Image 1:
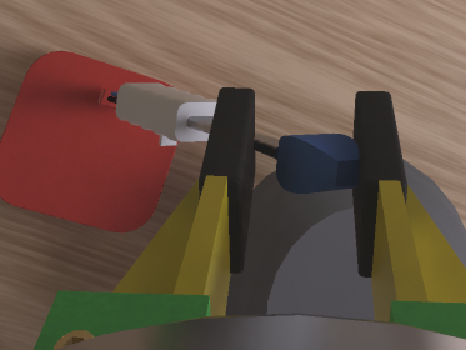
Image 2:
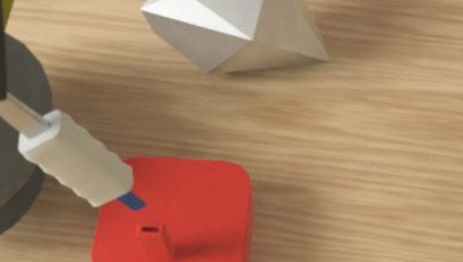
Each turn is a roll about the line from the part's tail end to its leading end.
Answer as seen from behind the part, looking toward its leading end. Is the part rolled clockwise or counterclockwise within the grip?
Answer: Clockwise
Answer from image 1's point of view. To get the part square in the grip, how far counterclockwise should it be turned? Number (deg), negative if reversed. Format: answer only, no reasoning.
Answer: +7
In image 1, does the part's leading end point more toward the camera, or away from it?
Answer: Away
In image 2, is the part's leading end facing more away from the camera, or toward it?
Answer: Away
